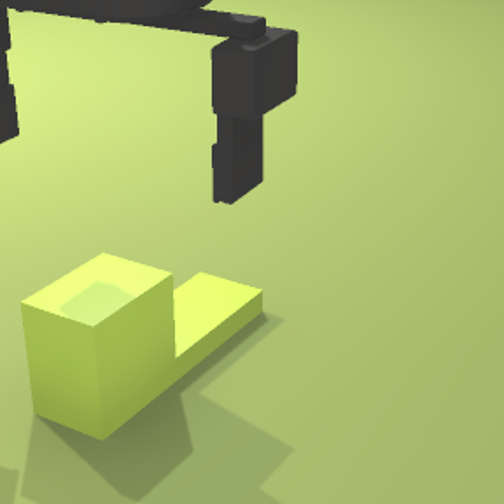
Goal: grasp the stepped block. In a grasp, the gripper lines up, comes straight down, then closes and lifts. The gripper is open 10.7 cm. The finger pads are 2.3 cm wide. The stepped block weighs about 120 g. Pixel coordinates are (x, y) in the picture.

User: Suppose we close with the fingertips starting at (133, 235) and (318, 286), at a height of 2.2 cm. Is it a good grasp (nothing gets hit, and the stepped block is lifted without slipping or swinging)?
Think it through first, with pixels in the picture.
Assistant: Way in: clear.
Between the pads: nothing. They close 1.0 cm short of it.
Answer: No.
